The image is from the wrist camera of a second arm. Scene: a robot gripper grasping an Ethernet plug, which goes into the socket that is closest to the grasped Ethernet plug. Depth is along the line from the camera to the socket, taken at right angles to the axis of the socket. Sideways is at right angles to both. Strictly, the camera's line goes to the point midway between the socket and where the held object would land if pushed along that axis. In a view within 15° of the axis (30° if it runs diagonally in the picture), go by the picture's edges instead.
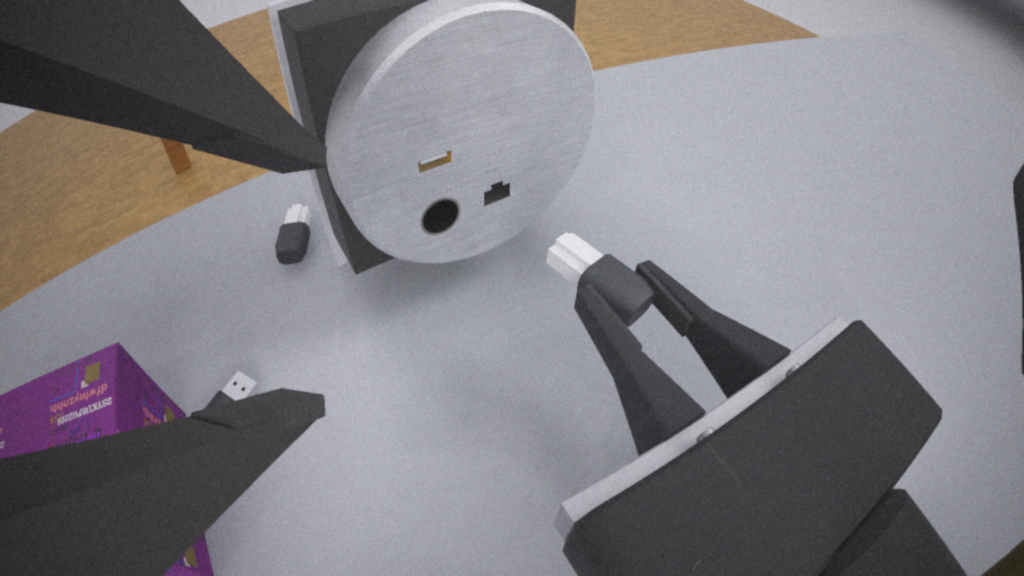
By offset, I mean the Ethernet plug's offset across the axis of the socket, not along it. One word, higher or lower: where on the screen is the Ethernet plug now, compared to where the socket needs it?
higher
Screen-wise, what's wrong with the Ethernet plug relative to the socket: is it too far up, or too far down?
It's too far up on the screen.
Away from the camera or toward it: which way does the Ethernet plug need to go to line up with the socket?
away
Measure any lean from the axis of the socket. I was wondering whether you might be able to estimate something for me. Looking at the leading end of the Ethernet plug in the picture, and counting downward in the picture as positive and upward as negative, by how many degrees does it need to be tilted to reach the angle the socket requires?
-7°
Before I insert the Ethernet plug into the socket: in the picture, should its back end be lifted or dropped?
Dropped
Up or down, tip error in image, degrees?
Down 7°
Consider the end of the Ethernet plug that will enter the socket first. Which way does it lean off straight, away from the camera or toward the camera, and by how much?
Toward the camera, 7°
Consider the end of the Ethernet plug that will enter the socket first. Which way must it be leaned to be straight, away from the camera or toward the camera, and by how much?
Away from the camera, 7°
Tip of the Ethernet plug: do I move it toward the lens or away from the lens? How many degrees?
Away from the lens, 7°
